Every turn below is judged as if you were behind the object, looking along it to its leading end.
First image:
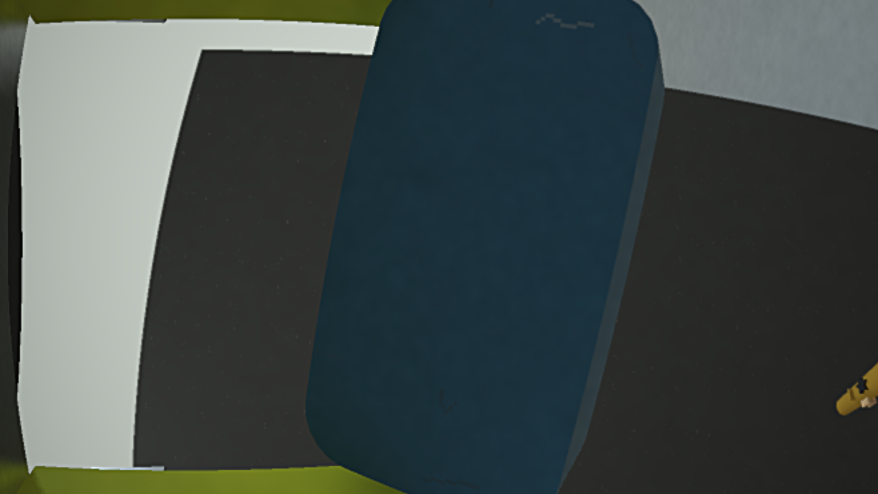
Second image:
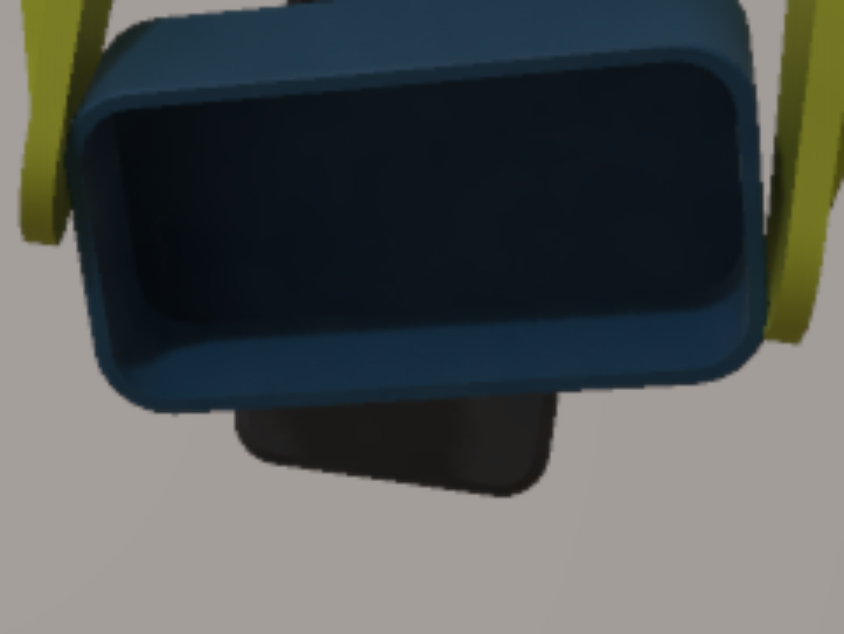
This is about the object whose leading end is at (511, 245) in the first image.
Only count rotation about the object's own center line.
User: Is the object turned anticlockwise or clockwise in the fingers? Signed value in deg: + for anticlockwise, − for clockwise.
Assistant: -13
